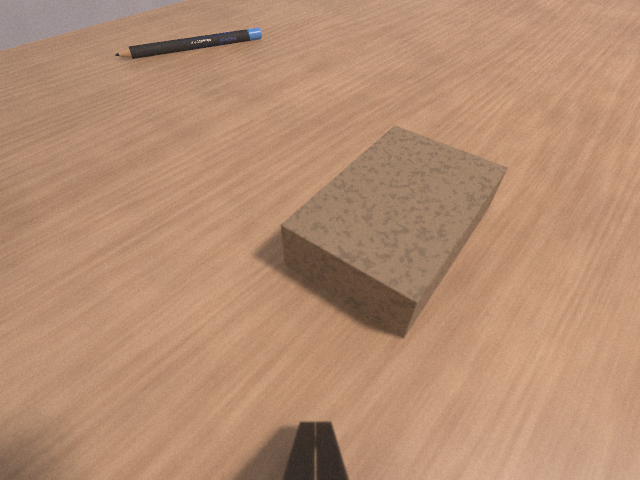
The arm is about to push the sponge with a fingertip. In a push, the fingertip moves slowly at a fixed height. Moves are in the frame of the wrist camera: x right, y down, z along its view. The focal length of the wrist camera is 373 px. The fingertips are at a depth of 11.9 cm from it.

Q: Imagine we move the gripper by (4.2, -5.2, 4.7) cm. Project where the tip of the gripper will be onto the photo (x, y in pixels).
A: (411, 257)

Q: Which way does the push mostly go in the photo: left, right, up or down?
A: up

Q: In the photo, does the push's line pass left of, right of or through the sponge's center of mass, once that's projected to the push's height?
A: Right of it

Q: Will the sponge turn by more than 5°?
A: Yes.
